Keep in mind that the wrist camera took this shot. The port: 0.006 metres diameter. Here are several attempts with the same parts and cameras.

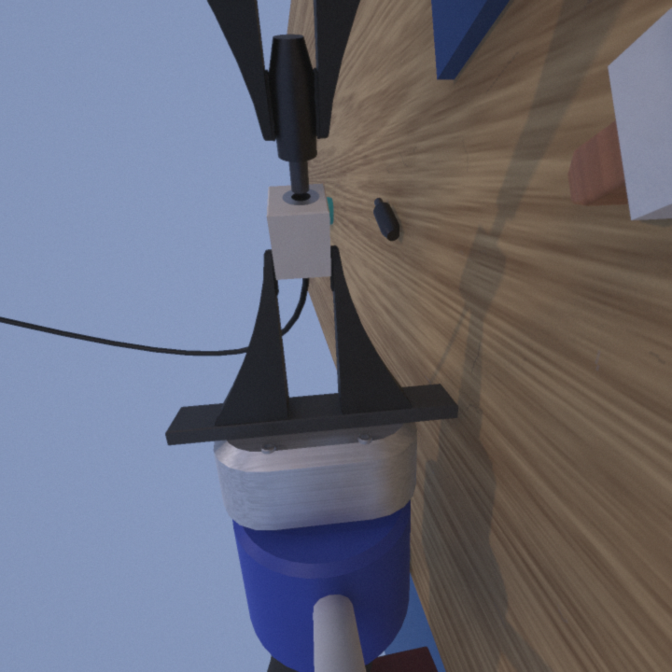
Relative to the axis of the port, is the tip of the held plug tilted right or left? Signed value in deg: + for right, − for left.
0
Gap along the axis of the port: 1.4 mm

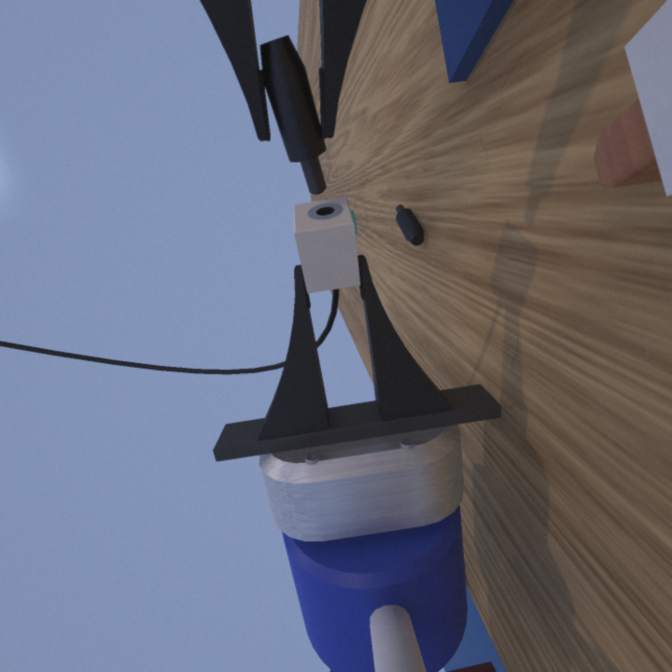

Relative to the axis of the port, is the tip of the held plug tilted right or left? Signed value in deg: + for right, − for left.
7
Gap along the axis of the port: 7.0 mm

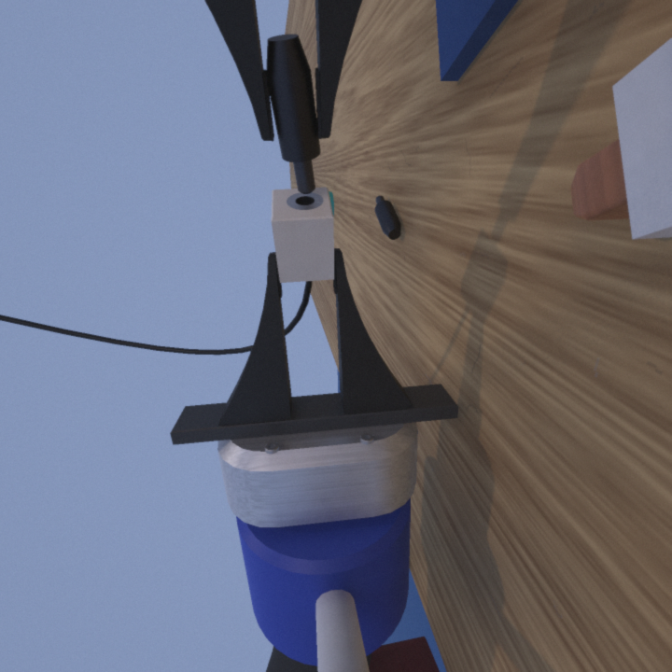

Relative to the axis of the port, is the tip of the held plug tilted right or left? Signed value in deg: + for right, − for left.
5
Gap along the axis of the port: 2.7 mm

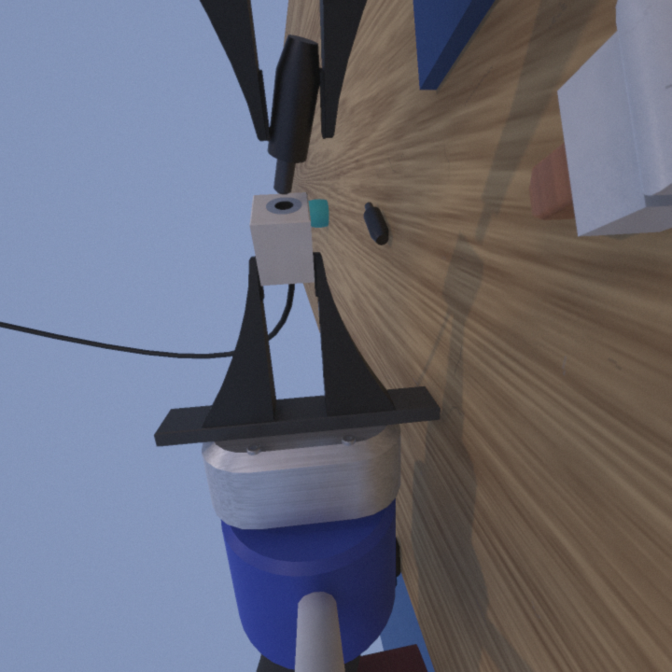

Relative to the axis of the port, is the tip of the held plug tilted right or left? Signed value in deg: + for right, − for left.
-14
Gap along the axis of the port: 5.4 mm

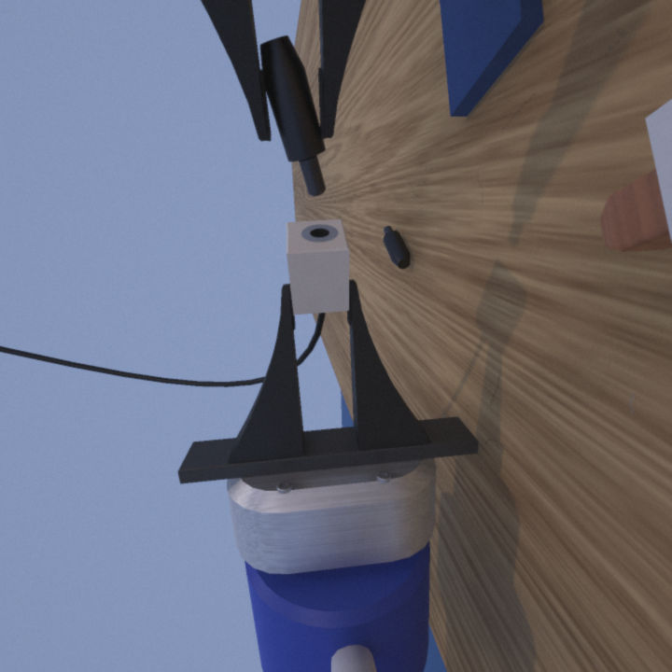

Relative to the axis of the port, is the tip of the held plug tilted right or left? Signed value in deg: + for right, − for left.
14
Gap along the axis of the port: 10.1 mm

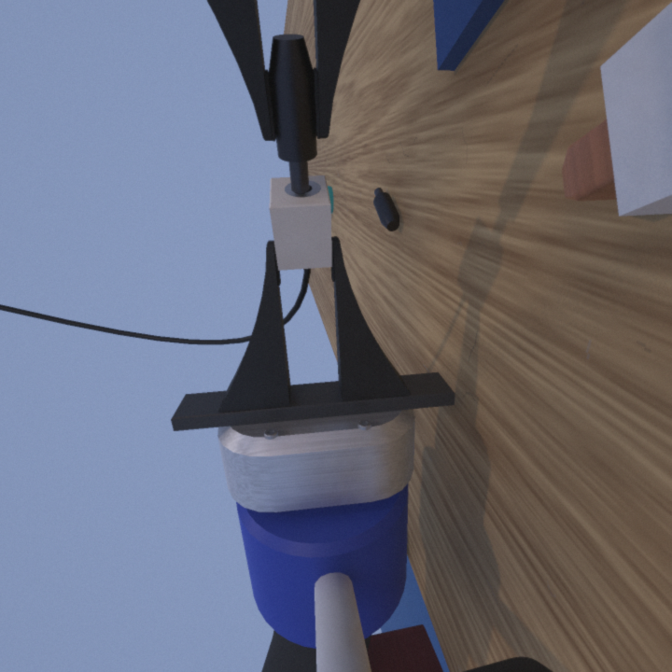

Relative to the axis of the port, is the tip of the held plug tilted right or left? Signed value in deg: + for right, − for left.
0
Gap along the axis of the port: 0.7 mm

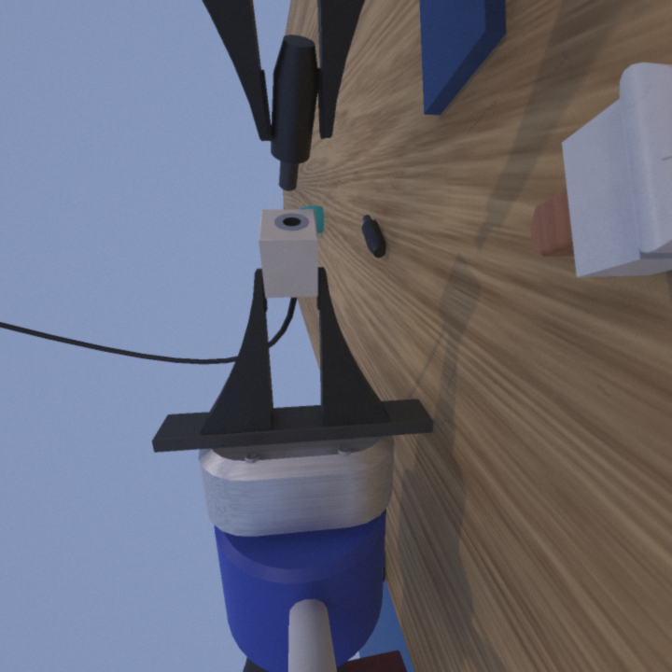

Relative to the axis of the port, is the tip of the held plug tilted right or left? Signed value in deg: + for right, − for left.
-7
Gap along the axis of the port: 10.8 mm

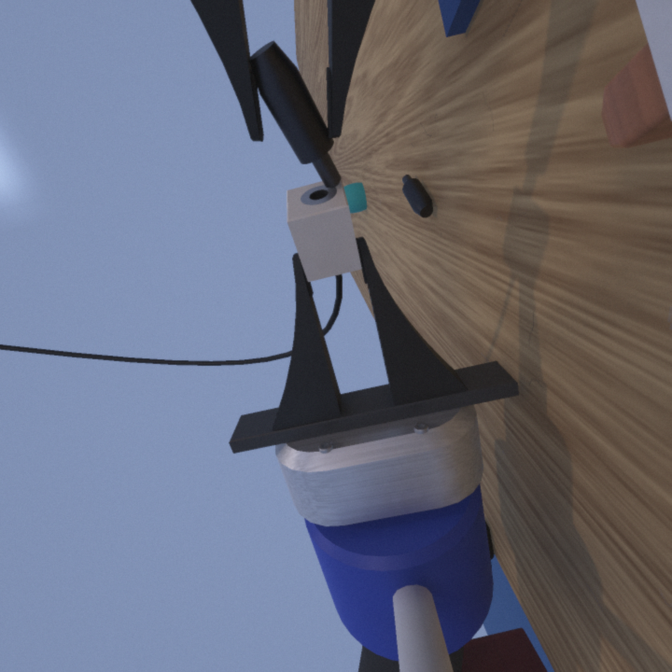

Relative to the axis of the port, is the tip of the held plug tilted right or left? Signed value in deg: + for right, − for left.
15
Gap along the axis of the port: 1.0 mm
